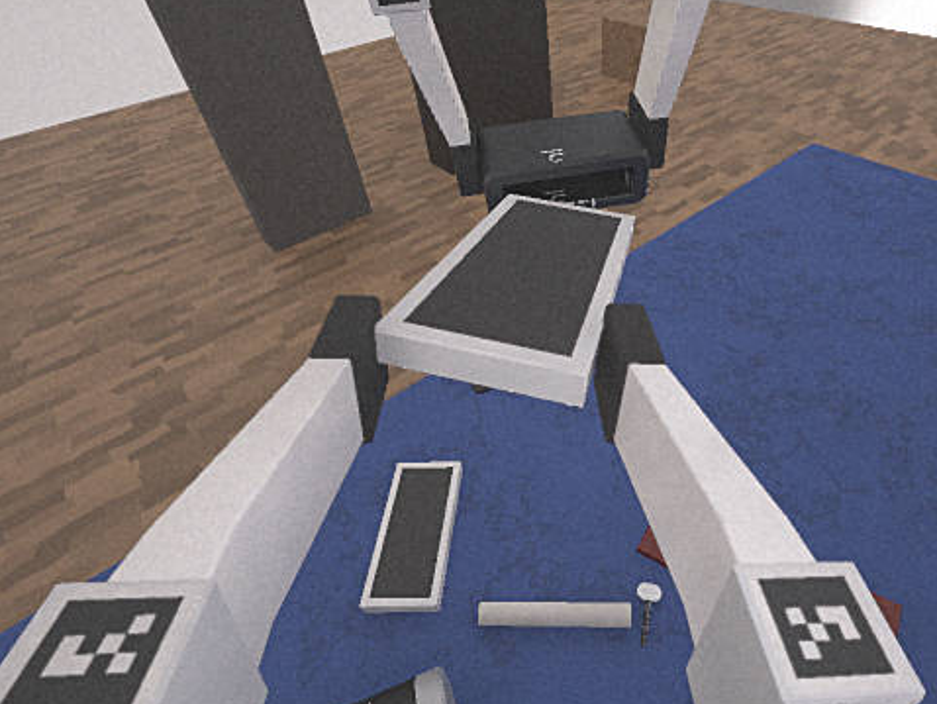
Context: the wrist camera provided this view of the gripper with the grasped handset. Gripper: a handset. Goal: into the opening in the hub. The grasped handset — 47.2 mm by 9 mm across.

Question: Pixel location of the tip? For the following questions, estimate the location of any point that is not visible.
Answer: x=570, y=216
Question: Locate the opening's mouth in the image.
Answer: x=569, y=190
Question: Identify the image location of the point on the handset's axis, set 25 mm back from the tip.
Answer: x=555, y=240
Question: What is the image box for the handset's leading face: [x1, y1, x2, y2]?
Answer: [510, 195, 633, 237]
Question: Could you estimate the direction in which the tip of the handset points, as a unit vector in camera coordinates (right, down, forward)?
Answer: [0.20, -0.50, 0.84]
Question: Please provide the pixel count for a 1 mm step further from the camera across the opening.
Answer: 2.2
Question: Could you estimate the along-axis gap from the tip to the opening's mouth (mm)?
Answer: 13.0
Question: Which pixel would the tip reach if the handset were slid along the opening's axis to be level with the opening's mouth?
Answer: x=563, y=196
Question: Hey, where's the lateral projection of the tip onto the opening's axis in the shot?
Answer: x=576, y=210
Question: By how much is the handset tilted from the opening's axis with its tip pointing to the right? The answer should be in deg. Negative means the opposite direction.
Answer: +16
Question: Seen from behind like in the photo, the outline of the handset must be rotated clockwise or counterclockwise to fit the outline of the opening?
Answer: counterclockwise
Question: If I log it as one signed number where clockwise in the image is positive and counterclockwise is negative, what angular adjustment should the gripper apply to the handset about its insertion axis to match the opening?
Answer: -9°
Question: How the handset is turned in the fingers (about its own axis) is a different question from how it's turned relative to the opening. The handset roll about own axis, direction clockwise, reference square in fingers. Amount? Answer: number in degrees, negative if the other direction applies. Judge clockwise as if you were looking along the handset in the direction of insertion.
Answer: +2
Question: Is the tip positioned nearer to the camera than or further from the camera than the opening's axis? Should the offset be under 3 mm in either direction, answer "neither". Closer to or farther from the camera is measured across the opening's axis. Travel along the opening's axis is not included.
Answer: neither
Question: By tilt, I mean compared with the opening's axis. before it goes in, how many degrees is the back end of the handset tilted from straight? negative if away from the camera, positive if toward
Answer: +24°
